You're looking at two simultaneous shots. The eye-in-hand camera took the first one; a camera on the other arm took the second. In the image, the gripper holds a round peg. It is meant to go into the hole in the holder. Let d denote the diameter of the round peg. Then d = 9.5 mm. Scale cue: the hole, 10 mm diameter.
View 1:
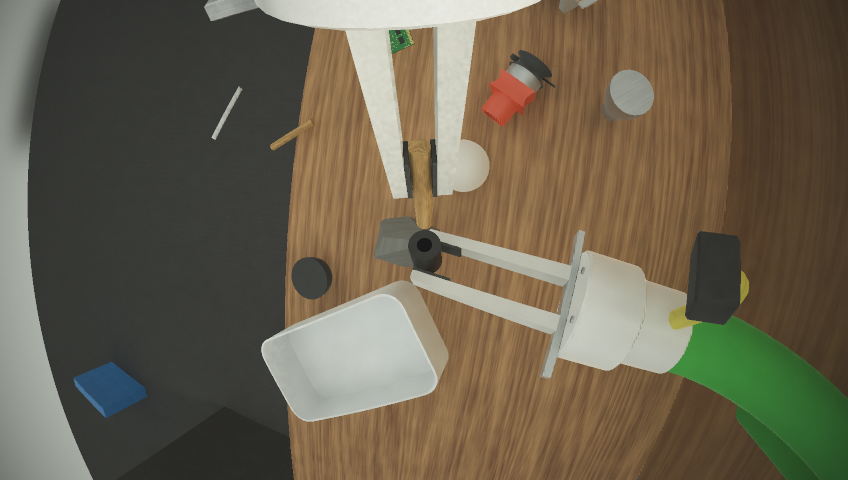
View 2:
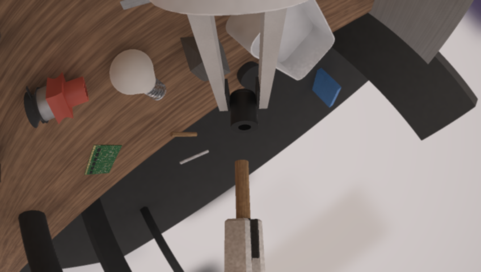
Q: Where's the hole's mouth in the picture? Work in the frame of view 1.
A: (424, 244)
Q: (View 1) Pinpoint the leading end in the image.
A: (424, 221)
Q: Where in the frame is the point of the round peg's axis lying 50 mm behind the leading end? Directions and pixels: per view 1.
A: (421, 173)
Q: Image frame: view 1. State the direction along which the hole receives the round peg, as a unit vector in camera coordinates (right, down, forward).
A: [0.07, 0.40, 0.91]
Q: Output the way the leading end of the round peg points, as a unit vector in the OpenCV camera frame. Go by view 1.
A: [0.03, 0.41, 0.91]
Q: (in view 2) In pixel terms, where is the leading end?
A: (241, 161)
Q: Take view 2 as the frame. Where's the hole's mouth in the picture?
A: (244, 127)
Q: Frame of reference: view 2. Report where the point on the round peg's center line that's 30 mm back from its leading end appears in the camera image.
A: (242, 204)
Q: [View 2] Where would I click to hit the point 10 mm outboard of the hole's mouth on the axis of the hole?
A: (245, 139)
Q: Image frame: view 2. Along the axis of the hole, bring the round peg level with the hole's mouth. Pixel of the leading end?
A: (239, 127)
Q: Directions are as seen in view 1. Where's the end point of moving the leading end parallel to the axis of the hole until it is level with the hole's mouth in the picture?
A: (427, 240)
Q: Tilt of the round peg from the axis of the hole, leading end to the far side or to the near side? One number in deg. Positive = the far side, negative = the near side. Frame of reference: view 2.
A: 2
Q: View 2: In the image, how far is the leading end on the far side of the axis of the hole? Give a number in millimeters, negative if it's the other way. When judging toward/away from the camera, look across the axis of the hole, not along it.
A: -1
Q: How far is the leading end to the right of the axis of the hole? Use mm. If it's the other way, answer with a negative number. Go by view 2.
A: -4
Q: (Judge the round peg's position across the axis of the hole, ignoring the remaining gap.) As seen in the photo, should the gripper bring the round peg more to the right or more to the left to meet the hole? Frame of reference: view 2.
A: It should bring it more to the right.
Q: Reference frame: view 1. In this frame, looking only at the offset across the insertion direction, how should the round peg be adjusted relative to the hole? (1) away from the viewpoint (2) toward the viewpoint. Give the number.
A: 2
